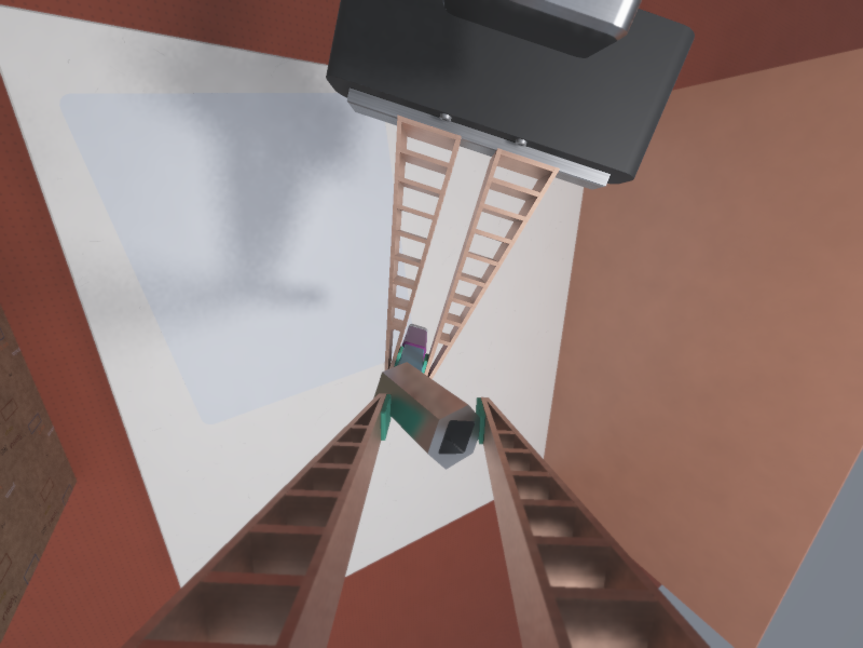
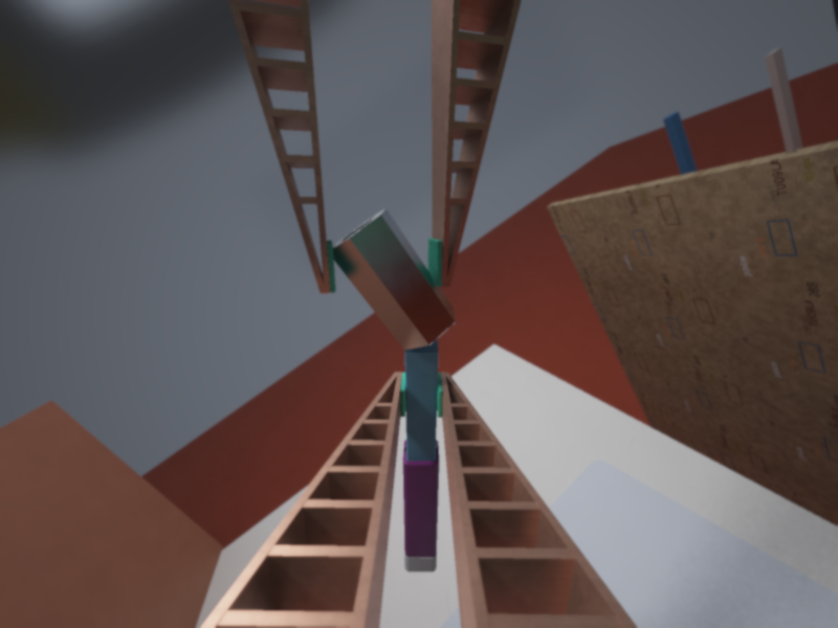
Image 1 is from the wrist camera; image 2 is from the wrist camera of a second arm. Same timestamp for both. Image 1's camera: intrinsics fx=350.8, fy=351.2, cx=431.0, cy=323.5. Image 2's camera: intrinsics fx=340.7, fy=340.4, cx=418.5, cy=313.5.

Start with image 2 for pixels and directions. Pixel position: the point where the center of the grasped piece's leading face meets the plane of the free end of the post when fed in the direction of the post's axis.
(429, 344)

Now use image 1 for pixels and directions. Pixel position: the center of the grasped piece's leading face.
(398, 387)

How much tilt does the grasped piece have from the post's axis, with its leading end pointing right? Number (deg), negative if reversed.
-34

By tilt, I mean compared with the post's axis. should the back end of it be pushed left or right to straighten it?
left

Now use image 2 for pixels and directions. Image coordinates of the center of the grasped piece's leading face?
(429, 328)

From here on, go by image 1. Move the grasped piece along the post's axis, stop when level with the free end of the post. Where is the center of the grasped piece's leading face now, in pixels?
(399, 382)

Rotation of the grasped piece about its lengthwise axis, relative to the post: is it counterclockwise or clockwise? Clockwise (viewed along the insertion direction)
clockwise

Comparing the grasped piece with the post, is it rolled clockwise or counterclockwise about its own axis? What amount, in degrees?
clockwise, 3°

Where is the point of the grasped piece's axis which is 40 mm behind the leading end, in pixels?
(448, 429)

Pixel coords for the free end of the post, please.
(406, 383)

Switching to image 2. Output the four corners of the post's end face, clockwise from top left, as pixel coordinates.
(406, 337), (437, 338), (438, 352), (404, 352)

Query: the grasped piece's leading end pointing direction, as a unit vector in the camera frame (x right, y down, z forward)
[0.55, 0.76, 0.34]

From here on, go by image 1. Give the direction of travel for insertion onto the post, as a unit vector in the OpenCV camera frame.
[0.00, -0.16, 0.99]

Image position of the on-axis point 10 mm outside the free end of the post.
(404, 390)

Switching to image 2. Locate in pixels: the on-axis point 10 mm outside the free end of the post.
(421, 321)

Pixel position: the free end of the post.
(421, 344)

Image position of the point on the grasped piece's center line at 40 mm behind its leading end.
(367, 243)
